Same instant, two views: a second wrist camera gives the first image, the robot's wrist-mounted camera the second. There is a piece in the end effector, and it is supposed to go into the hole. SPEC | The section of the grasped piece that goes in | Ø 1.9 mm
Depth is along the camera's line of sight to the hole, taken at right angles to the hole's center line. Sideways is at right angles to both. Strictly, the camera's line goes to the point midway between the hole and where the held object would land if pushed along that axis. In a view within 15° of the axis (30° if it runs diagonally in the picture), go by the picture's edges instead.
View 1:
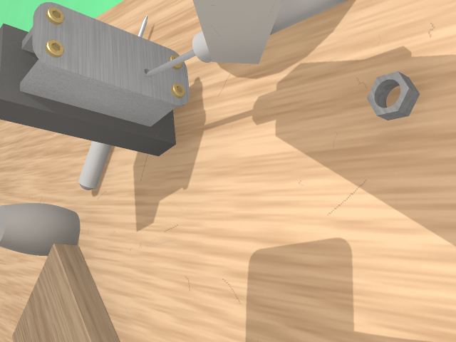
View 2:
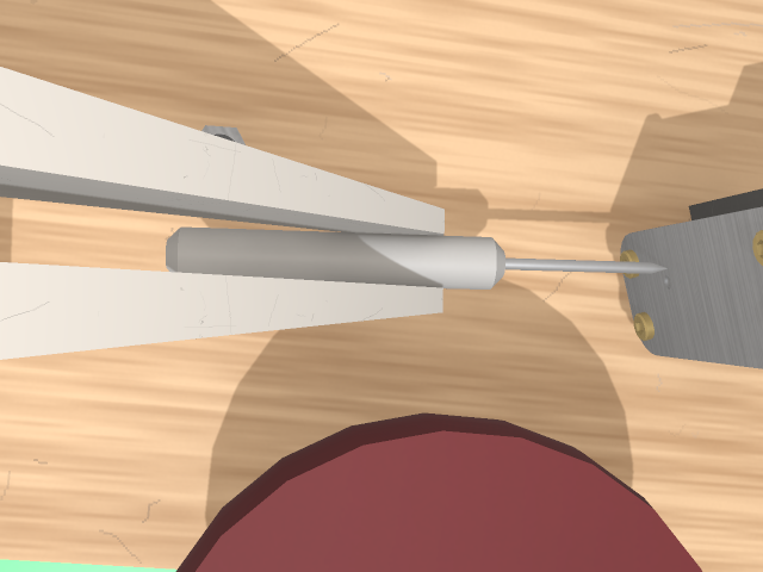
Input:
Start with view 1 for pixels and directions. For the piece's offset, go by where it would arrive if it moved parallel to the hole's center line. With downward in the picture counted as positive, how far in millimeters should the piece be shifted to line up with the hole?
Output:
-1 mm
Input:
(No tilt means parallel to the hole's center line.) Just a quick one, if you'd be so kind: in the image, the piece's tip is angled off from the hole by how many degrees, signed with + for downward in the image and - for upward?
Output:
-9.5°
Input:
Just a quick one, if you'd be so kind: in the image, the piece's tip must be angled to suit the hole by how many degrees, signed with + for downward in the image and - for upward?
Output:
+9.5°
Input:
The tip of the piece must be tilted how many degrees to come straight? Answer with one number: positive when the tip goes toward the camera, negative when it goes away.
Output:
+10.6°
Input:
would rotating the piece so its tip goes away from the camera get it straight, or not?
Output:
no
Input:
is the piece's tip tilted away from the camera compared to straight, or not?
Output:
yes
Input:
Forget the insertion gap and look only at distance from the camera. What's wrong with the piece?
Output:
Too close to the camera.
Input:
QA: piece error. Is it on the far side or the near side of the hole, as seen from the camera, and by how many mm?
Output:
Near side, 3 mm
